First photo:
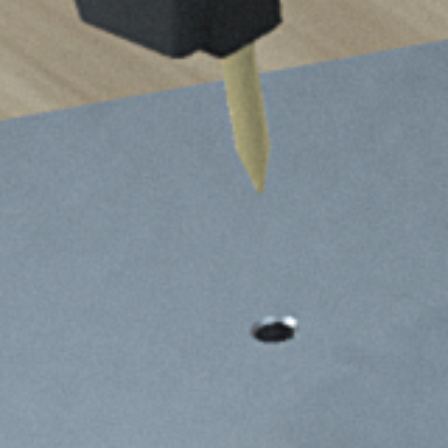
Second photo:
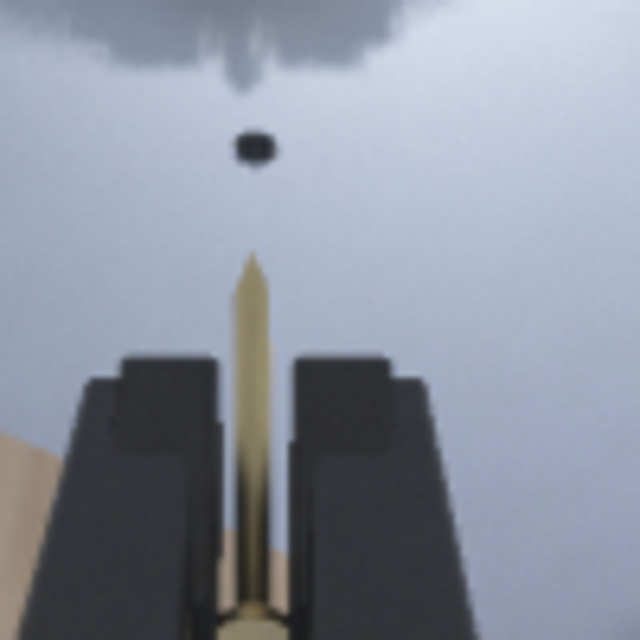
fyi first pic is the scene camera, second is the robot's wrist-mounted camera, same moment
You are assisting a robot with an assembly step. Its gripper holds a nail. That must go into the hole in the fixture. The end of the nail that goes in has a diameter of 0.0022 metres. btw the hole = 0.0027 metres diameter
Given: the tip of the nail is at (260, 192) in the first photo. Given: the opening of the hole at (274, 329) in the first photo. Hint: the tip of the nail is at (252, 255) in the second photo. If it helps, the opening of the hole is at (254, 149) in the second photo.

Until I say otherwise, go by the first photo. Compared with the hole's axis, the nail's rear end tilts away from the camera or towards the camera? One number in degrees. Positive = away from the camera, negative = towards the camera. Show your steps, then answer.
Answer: If it were straight, the nail would be seen about 59° from end-on
It's seen about 60° from end-on
Its rear end leans 60 - 59 = 1° away from the camera, so its tip points towards the camera
=> 1
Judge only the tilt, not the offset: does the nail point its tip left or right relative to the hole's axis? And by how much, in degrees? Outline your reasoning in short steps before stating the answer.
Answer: Tip at (260, 192)
10 mm back along its center line: (238, 56)
If it were straight, that would be at (245, 57)
The difference has a component of 6.8 px left
At about 16.01 px/mm, that's 6.8 / 16.01 = 0.4 mm
Its rear end leans asin(0.4 / 10) = 2° that way, so its tip points right
=> 2° right
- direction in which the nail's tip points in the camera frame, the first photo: [0.04, 0.81, 0.59]
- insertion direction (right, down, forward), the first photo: [0.00, 0.80, 0.60]
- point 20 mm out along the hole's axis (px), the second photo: (250, 359)
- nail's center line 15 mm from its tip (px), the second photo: (252, 432)
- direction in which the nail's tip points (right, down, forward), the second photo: [-0.02, -0.76, 0.65]
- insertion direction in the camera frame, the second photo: [0.00, -0.73, 0.69]
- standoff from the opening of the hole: 10.7 mm
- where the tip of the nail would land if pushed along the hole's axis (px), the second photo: (254, 148)
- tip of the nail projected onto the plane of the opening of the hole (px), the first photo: (276, 330)
